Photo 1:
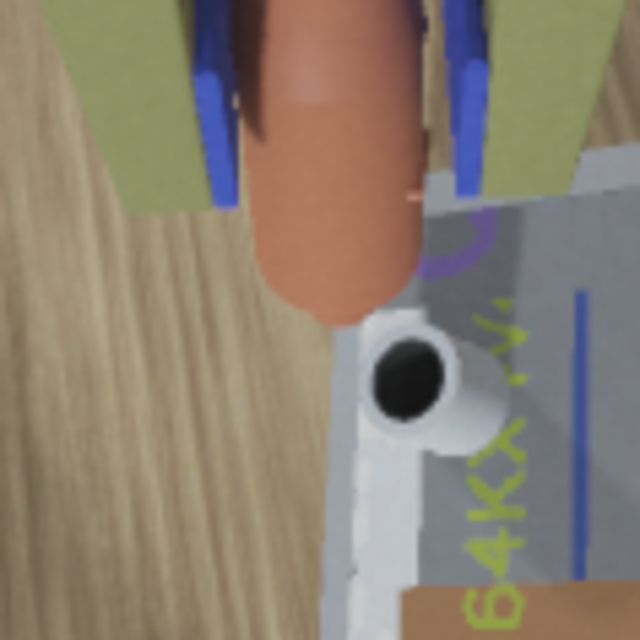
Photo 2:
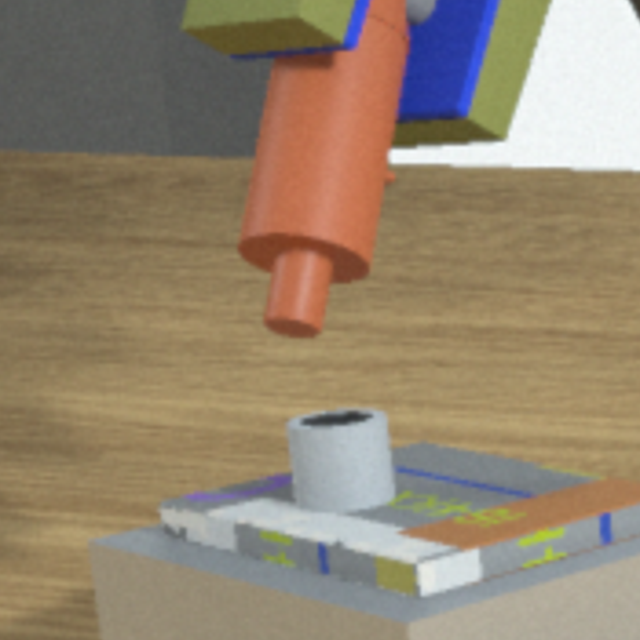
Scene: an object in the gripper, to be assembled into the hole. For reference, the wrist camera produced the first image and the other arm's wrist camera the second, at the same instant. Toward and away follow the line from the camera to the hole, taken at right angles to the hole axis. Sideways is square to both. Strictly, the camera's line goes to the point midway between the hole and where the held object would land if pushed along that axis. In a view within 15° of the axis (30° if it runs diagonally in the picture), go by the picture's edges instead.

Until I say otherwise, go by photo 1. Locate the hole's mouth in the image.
(407, 379)

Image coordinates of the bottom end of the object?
(341, 299)

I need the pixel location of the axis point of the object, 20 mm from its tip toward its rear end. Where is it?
(334, 165)

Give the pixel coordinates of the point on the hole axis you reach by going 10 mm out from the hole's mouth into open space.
(348, 355)

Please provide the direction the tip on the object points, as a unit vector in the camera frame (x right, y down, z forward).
[0.01, 0.58, 0.81]

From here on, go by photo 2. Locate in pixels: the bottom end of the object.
(292, 328)

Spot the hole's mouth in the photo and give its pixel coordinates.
(336, 419)

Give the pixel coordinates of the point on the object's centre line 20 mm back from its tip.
(320, 170)

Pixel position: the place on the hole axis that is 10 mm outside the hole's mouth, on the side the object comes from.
(326, 332)

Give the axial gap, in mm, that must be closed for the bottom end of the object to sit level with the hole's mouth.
10.1 mm

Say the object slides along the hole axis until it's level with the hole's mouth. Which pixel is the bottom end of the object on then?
(302, 415)

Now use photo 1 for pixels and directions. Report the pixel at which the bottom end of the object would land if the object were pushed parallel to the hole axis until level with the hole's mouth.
(400, 325)

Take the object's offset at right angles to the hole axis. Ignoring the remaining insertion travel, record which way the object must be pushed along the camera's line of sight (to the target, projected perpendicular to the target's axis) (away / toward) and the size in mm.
Toward, 3.0 mm

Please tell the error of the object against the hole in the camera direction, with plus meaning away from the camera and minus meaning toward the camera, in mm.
+3.0 mm

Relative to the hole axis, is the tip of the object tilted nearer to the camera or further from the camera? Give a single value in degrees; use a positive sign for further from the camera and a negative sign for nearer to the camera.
20

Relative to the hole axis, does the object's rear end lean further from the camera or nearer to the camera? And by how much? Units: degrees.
20° nearer

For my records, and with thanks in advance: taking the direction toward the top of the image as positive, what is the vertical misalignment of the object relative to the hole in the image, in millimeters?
+4.2 mm

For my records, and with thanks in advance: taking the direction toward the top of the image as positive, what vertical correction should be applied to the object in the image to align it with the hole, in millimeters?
-4.2 mm
